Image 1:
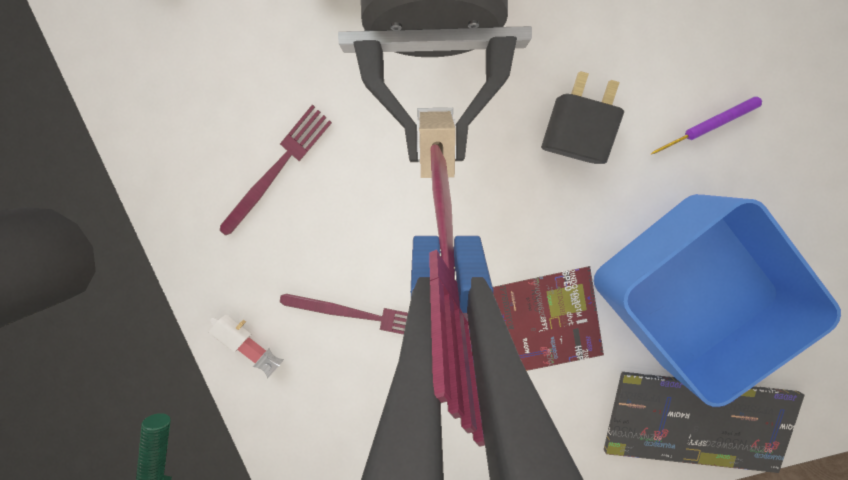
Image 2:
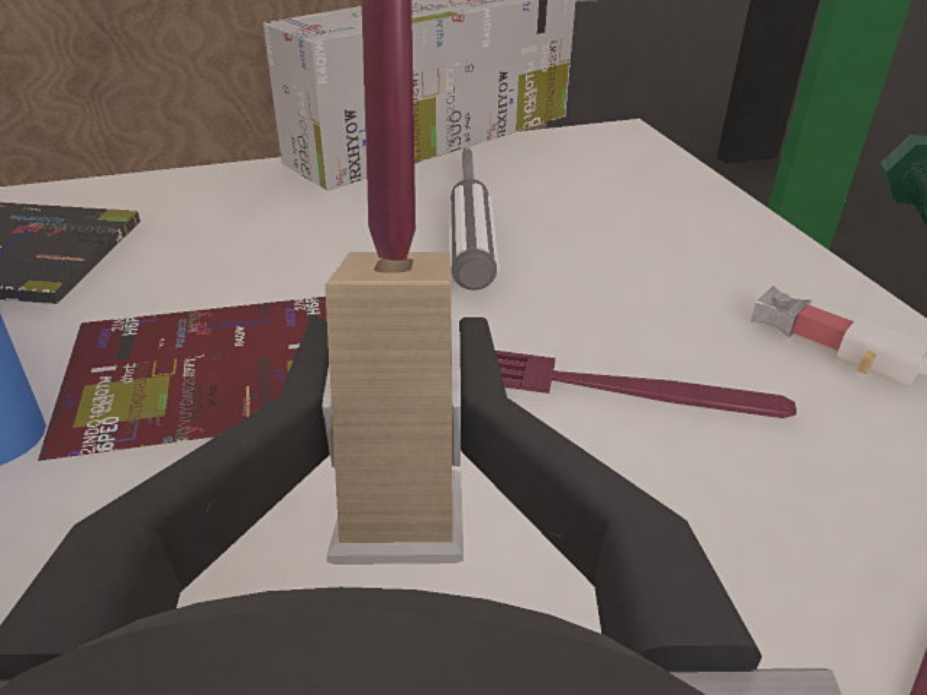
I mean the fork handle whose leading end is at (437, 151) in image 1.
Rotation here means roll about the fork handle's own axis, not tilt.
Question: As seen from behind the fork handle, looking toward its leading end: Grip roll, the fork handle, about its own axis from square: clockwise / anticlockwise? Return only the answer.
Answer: Anticlockwise
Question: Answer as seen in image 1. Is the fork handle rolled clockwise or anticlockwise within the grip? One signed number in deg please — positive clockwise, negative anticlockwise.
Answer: -28
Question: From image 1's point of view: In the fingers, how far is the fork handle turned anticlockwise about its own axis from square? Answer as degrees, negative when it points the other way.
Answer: 28
